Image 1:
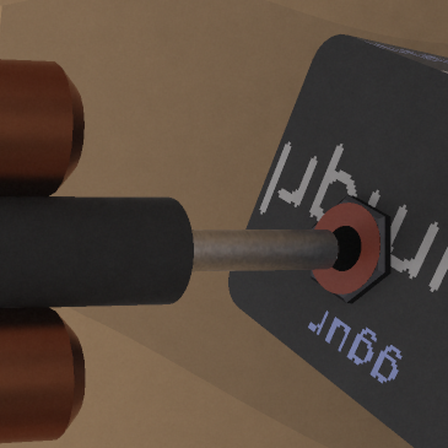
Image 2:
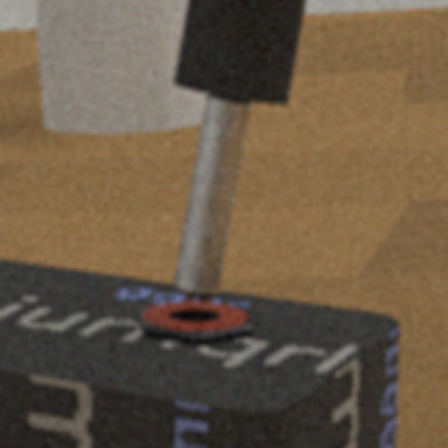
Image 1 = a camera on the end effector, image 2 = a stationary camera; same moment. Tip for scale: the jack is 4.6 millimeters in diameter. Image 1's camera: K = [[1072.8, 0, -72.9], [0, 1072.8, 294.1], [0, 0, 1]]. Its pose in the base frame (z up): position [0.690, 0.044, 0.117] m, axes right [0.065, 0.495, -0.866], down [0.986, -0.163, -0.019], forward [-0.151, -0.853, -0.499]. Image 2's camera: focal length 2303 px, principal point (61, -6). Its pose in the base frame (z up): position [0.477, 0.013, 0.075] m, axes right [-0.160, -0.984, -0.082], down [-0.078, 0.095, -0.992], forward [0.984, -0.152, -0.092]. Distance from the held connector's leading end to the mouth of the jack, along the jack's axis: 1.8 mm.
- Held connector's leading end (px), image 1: (330, 249)
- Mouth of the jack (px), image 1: (343, 248)
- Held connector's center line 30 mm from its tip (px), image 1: (48, 252)
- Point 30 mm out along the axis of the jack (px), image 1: (91, 219)
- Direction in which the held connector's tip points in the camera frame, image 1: [0.96, -0.02, 0.27]
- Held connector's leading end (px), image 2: (194, 295)
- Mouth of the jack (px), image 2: (194, 316)
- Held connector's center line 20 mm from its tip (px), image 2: (234, 71)
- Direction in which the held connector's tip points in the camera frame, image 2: [-0.17, 0.98, 0.05]
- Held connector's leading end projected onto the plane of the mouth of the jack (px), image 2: (194, 315)
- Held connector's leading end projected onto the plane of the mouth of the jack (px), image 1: (344, 250)
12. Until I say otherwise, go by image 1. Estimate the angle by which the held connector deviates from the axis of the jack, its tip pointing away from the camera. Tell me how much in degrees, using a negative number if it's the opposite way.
-9
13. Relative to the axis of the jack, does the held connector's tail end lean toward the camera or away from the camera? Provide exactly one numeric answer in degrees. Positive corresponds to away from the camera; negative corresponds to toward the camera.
9
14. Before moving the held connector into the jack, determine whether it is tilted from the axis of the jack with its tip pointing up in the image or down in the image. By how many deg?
Up, 6 degrees
